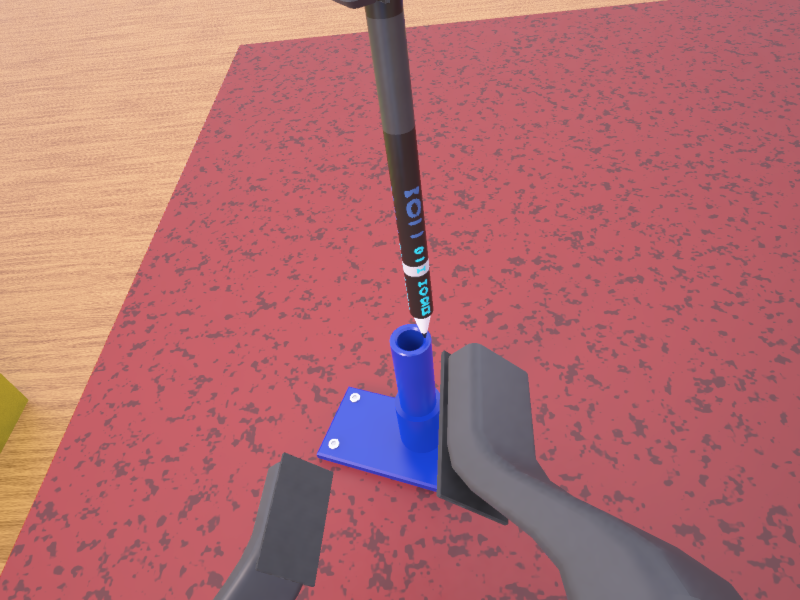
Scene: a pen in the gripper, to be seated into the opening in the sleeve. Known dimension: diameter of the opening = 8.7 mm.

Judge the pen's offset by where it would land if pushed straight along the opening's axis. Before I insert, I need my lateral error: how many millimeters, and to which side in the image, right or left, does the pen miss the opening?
5 mm, right
